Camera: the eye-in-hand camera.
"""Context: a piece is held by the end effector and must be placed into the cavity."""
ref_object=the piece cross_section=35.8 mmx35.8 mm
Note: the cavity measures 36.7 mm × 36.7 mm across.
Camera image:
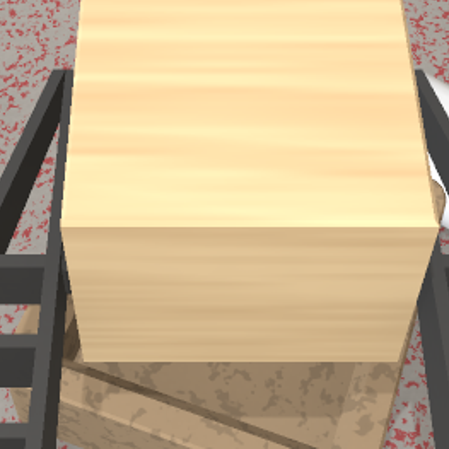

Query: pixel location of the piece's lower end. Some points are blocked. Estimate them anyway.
(236, 227)
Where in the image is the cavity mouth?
(236, 272)
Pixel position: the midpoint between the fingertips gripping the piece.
(236, 84)
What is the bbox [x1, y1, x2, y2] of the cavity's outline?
[53, 129, 402, 447]
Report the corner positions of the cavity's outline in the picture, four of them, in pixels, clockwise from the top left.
(158, 129), (402, 202), (331, 447), (53, 348)
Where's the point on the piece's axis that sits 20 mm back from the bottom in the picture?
(241, 133)
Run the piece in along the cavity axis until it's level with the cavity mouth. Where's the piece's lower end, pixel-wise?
(234, 278)
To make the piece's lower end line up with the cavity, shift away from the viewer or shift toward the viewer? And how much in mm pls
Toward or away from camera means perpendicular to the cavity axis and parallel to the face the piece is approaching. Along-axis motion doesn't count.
1.0 mm away
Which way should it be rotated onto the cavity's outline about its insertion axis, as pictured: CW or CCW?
CW
